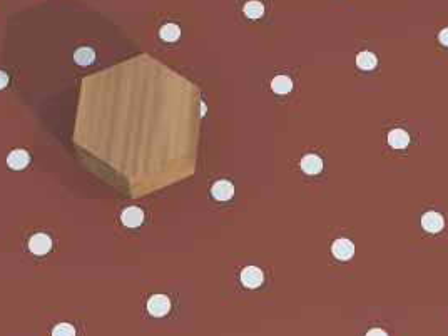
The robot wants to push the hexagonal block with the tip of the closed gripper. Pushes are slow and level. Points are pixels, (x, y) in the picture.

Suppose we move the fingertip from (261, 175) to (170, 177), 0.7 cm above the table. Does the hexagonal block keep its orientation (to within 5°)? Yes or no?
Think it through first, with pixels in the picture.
In the picture, it goes mostly left.
The center of mass is at (138, 126).
The push's line passes below the center of mass.
Pushing left, below the center of mass, turns it clockwise.
Answer: No
